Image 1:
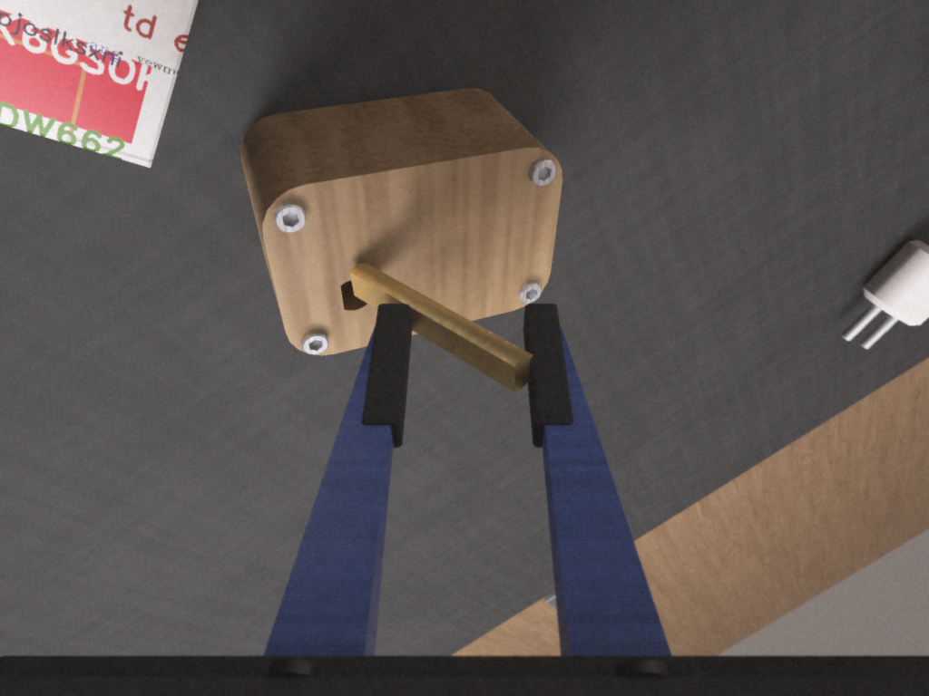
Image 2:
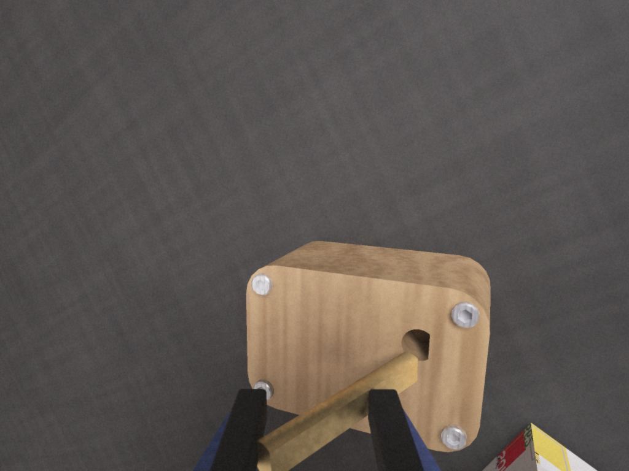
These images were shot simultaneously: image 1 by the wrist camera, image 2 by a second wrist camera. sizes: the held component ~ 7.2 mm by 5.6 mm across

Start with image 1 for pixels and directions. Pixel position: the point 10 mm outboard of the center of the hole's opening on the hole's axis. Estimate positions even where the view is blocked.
(366, 324)
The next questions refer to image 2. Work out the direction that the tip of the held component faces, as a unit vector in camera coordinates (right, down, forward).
[0.74, -0.19, 0.65]
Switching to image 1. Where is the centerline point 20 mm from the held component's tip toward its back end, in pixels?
(427, 318)
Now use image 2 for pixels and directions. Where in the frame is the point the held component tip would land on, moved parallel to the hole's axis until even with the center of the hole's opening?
(411, 363)
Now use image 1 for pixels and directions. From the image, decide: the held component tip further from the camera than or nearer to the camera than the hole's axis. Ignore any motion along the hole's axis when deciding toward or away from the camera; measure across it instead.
nearer
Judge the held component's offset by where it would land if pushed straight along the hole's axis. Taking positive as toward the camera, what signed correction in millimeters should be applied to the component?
-4.7 mm
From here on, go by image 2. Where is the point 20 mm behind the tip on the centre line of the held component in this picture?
(353, 403)
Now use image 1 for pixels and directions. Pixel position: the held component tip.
(359, 279)
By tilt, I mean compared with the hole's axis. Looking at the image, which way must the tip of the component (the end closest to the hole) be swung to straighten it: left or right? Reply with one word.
right
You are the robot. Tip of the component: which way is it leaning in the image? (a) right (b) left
b
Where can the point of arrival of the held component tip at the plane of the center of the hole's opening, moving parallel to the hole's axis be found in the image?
(357, 274)
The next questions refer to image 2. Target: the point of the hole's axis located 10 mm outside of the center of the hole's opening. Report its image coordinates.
(411, 364)
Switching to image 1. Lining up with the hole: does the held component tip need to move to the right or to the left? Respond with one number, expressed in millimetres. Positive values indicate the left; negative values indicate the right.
2.4
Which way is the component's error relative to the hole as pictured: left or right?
Right
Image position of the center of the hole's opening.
(353, 295)
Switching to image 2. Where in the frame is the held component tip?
(410, 366)
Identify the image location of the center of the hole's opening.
(418, 345)
